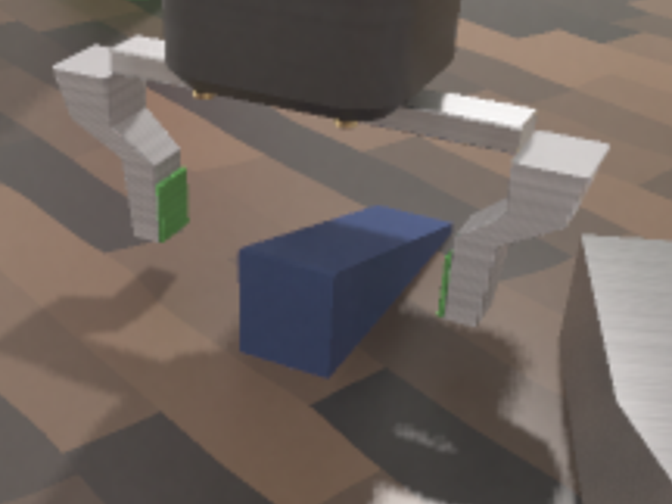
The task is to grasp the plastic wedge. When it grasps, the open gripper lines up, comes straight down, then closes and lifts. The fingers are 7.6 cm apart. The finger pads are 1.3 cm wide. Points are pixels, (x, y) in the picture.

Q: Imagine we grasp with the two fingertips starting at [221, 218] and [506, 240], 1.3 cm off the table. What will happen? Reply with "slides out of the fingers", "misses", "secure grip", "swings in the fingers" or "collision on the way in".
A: slides out of the fingers
